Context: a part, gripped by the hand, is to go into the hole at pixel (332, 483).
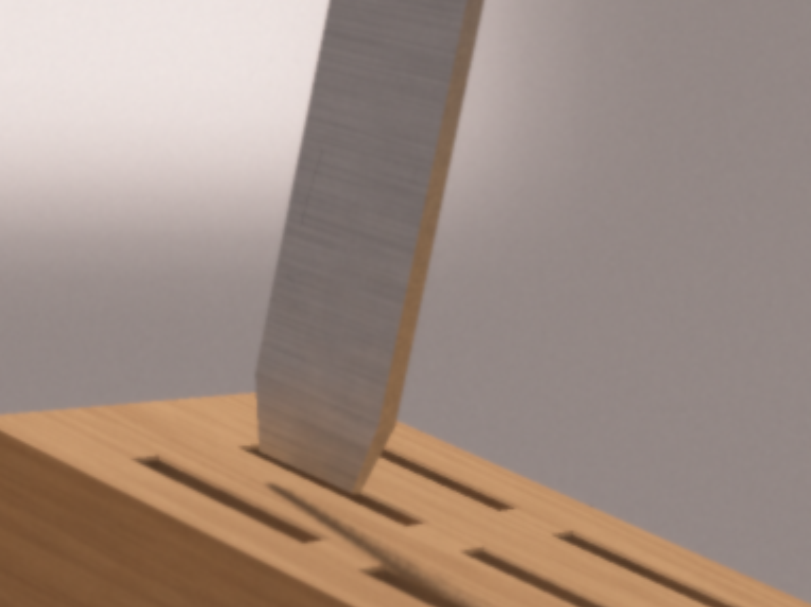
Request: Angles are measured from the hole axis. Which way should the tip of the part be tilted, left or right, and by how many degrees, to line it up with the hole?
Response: Left, 2 degrees
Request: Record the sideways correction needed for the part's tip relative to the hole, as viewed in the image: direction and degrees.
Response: Left, 2°
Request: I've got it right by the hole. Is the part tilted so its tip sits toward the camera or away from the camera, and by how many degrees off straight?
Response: Tip toward the camera, 6°
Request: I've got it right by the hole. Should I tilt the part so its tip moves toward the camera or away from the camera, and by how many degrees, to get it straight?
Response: Tip away from the camera, 6°
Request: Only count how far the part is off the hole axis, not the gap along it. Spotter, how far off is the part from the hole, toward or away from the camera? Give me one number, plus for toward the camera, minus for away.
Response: +10.6 mm
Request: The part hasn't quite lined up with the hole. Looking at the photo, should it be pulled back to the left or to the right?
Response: It should be pulled back to the right.
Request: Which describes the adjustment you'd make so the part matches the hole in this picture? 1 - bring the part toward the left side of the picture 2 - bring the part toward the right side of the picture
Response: 2
